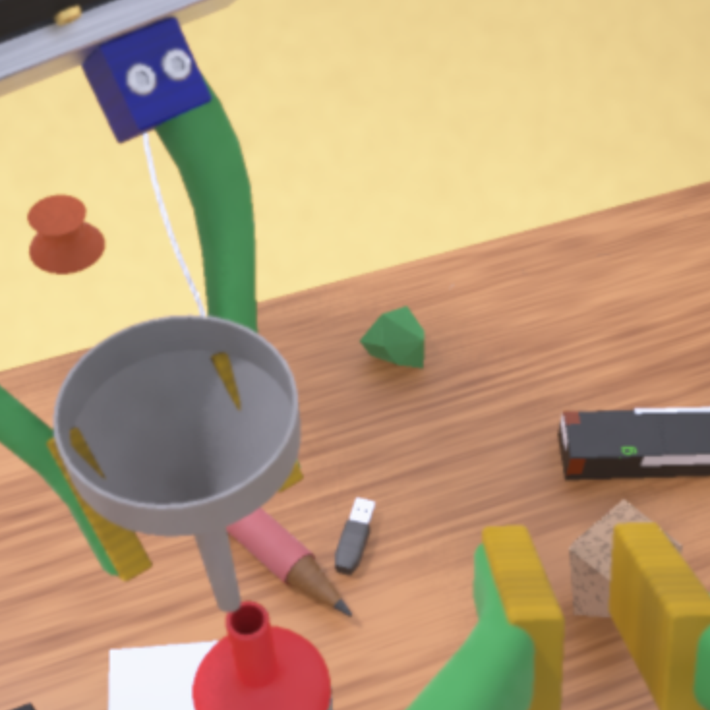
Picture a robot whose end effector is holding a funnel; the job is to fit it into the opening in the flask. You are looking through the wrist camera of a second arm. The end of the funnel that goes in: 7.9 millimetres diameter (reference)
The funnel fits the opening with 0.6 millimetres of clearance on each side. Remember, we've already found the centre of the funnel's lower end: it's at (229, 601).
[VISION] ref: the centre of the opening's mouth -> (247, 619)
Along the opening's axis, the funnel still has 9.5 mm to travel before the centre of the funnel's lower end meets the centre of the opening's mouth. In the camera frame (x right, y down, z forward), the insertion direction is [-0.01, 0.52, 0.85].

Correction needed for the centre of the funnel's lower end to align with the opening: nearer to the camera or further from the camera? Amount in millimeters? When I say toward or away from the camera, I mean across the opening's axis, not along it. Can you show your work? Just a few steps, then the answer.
Bottom at (229, 601), opening at (247, 619)
Gap along the axis ≈ 9.5 mm
Pushed straight in, it lands at (233, 618)
Its miss has a component of 4.2 px further from the camera
Scale that way ≈ 3.32 px/mm
Offset = 4.2 / 3.32 = 1.3 mm
Answer: 1.3 mm nearer

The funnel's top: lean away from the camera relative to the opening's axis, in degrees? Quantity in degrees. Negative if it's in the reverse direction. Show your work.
Bottom at (229, 601)
50 mm back along its center line: (200, 495)
If it were straight, that would be at (203, 493)
The difference has a component of 1.3 px nearer to the camera
At about 3.75 px/mm, that's 1.3 / 3.75 = 0.3 mm
Its top leans asin(0.3 / 50) = 0° that way
Answer: 0

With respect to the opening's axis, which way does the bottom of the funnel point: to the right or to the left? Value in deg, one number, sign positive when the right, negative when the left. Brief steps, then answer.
Bottom at (229, 601)
50 mm back along its center line: (200, 495)
If it were straight, that would be at (203, 493)
The difference has a component of 3.9 px to the left
At about 4.62 px/mm, that's 3.9 / 4.62 = 0.8 mm
Its top leans asin(0.8 / 50) = 1° that way, so its bottom points to the right
Answer: 1
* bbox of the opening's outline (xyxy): [230, 604, 264, 635]
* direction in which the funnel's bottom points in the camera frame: [0.00, 0.51, 0.86]
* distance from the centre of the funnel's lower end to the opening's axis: 3.8 mm
